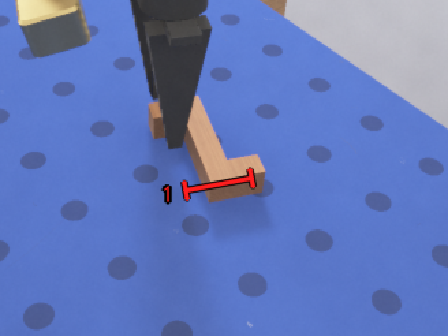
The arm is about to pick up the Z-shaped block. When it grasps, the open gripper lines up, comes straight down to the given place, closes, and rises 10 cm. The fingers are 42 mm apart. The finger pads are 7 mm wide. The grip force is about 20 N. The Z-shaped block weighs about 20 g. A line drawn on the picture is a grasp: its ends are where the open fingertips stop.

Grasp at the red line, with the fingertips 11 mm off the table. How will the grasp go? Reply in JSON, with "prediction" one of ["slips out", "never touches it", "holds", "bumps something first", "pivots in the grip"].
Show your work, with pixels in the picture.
Open fingertips: [185, 190] and [251, 178]
Way in: a finger hits the Z-shaped block at [255, 172].
Answer: {"prediction": "bumps something first"}
